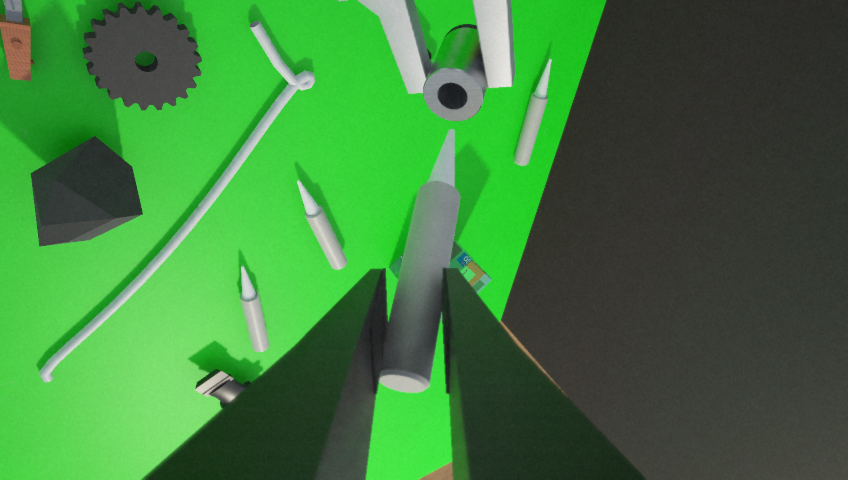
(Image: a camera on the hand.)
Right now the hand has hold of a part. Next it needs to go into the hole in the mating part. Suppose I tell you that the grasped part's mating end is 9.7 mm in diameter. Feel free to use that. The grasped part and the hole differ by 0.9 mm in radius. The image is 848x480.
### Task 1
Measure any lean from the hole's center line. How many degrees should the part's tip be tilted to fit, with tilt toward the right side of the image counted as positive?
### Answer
5.5°

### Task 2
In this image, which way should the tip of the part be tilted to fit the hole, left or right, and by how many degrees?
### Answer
Right, 5.5 degrees

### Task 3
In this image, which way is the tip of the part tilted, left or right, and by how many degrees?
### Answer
Left, 5.5 degrees

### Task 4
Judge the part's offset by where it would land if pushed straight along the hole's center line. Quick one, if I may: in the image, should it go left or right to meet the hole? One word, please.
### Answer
left

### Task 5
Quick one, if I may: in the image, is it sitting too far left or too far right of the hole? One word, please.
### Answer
right

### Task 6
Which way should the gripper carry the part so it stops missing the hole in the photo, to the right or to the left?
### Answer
It should carry it to the left.

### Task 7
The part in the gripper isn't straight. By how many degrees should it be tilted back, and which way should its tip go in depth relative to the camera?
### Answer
3.5°, tip away from the camera
